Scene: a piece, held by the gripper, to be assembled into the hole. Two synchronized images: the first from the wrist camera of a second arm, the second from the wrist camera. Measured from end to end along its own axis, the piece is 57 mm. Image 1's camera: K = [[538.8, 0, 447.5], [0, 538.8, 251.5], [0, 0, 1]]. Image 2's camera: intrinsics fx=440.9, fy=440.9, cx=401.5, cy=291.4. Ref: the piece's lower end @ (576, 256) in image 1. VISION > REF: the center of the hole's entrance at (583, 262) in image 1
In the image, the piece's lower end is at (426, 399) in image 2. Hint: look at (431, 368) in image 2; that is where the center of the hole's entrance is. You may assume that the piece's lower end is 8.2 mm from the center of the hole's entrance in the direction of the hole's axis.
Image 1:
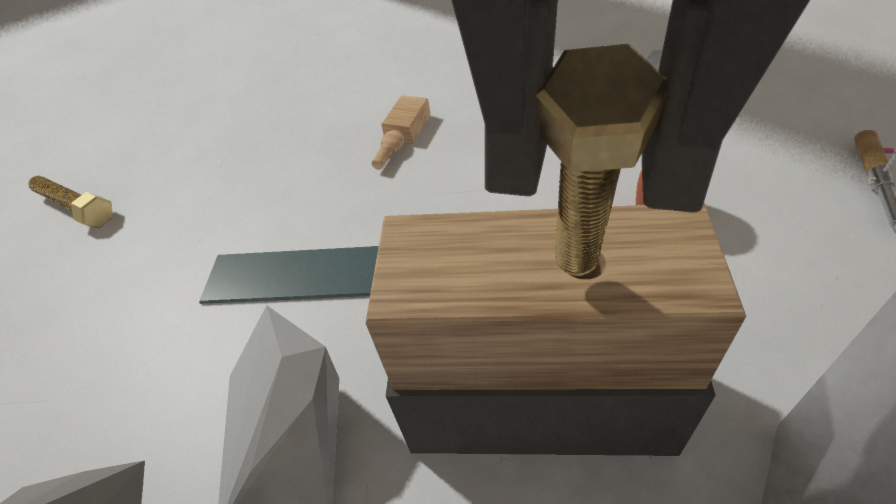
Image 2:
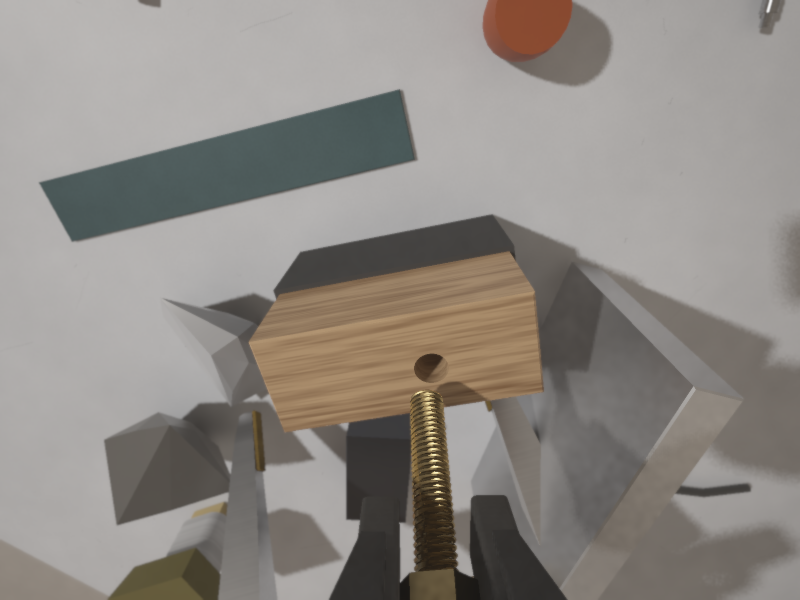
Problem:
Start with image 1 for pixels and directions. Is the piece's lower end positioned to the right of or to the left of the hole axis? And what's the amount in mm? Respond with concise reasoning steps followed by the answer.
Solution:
Tip at (576, 256), hole at (583, 262)
Gap along the axis ≈ 8.2 mm
Pushed straight in, it lands at (574, 278)
Its miss has a component of 7.4 px to the left
Scale that way ≈ 4.23 px/mm
Offset = 7.4 / 4.23 = 1.7 mm
So: 1.7 mm left

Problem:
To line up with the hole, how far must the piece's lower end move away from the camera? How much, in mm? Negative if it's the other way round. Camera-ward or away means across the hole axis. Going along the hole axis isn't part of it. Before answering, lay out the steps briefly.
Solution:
Image 1: tip at (576, 256), hole at (583, 262)
Image 2: tip at (426, 399), hole at (431, 368)
Let g be the gap along the axis, d the offset away from image 1's camera, and s the offset to the right in image 1
s ≈ -1.8 mm
In image 1 it looks 1.1 mm out along the axis: 0.64 g + 0.77 d + 0.01 s = 1.1
In image 2 it looks 8.8 mm out along the axis: 0.56 g - 0.83 d + 0.07 s = 8.8
Solving: g = 8.1 mm, d = -5.3 mm
So: 5.3

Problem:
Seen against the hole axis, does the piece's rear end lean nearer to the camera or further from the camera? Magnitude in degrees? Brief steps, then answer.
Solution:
If it were straight, the piece would be seen about 40° from end-on
It's seen about 25° from end-on
Its rear end leans 40 - 25 = 15° nearer to the camera, so its tip points further from the camera
So: 15° nearer
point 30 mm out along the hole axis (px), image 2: (437, 437)
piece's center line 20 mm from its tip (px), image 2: (430, 462)
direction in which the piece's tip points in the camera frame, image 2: [-0.01, -0.64, 0.77]
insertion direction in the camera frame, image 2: [0.02, -0.41, 0.91]
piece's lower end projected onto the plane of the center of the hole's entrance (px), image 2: (425, 382)

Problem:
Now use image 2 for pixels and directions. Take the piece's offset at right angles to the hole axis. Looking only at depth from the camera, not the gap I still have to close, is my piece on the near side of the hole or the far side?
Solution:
It's on the far side.

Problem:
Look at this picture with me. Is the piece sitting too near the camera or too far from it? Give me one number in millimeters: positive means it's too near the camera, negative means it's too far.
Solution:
-5.2 mm
